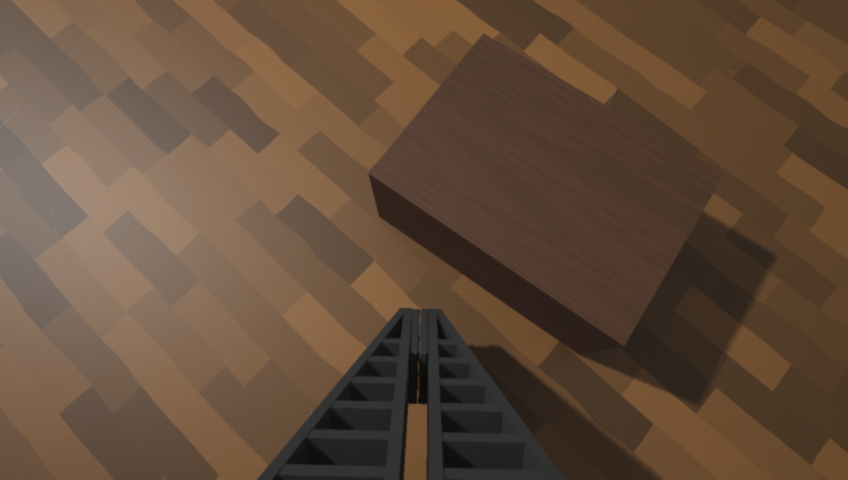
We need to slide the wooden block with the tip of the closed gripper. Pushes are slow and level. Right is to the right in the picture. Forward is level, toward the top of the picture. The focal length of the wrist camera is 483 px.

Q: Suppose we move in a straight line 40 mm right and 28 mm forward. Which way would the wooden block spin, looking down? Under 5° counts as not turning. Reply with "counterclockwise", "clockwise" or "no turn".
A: counterclockwise

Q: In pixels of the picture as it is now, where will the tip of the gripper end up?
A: (556, 234)

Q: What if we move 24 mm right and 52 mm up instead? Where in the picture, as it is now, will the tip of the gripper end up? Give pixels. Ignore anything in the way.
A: (559, 299)

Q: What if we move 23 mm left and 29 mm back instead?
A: (330, 445)
